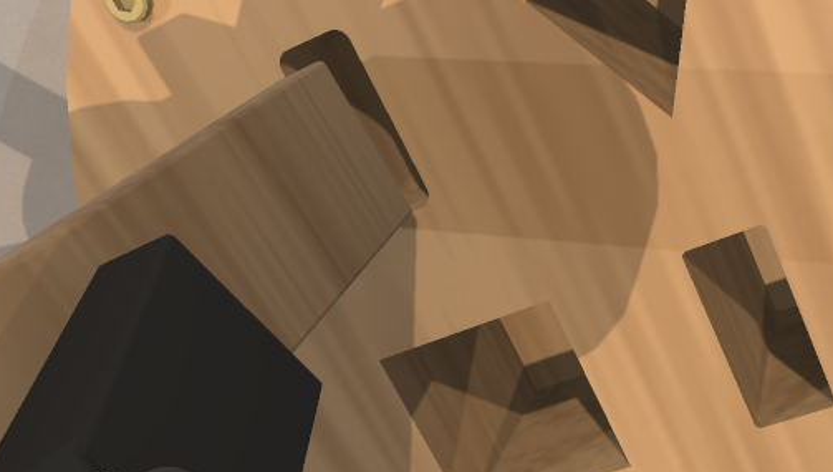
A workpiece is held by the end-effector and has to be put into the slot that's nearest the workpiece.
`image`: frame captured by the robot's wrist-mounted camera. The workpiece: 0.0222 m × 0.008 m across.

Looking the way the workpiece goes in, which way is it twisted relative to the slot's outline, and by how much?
Counterclockwise, 2°
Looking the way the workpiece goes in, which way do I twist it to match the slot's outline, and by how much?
Clockwise, 2°
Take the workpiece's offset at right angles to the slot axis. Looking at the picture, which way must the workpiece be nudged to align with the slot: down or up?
Up
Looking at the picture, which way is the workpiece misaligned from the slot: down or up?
Down
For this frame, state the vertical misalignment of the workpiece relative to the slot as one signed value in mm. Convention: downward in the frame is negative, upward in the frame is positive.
-1.8 mm
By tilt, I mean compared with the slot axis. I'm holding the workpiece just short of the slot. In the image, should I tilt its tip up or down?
Down
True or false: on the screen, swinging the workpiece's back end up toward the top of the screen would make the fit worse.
False
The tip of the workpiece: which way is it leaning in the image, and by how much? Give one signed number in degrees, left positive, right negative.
2°
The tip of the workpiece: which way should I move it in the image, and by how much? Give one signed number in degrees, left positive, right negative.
-2°
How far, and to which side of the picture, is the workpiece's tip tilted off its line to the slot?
2° to the left
